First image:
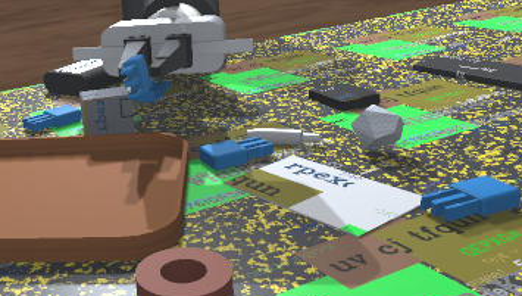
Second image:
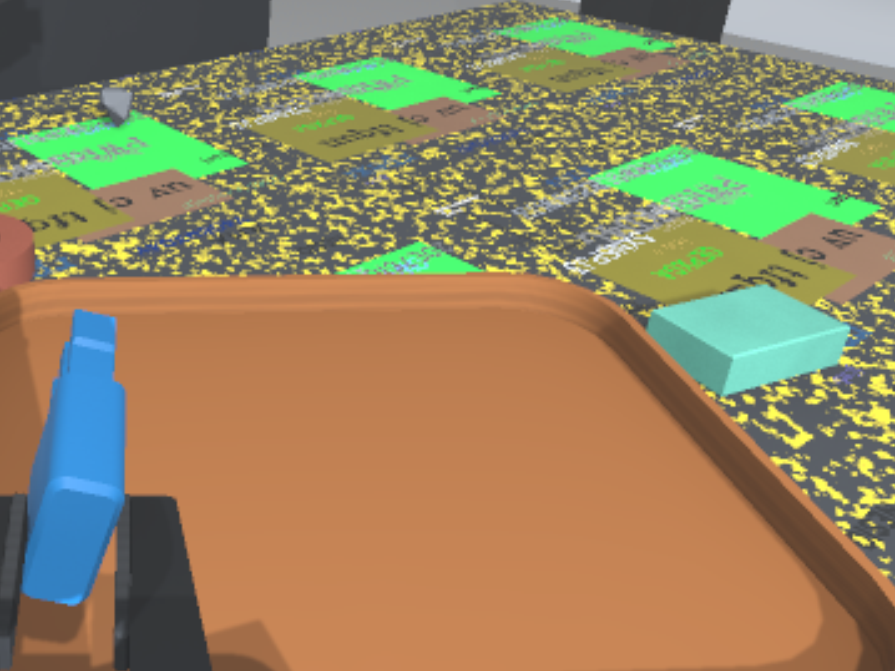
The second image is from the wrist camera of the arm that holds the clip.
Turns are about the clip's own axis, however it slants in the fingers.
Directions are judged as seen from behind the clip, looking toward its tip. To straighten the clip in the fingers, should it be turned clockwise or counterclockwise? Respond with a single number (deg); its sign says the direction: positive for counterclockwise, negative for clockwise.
15
